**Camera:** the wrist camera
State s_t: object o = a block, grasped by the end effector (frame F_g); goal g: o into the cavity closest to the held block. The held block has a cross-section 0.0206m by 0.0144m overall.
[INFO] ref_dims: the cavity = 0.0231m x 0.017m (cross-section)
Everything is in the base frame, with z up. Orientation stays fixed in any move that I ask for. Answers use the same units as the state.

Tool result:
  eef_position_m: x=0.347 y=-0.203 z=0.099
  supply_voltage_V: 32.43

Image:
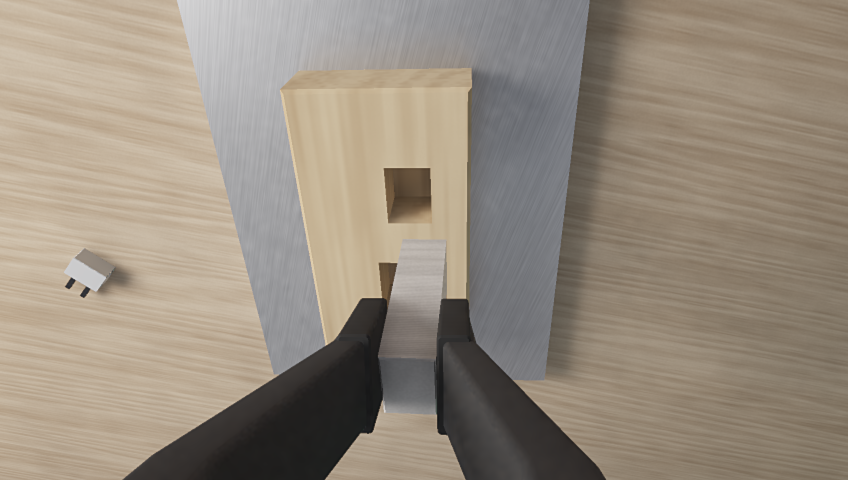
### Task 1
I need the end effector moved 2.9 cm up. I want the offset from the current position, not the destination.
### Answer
x=0.000 y=0.000 z=0.029
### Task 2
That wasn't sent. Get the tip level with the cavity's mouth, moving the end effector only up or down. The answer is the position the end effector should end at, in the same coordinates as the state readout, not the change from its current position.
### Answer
x=0.347 y=-0.203 z=0.072
